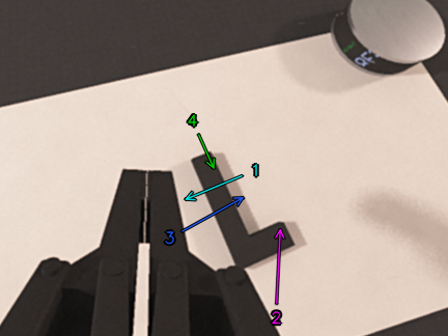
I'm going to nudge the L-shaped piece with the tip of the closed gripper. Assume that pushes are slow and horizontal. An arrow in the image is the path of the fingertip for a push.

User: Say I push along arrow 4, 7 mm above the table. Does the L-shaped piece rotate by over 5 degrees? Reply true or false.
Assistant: false
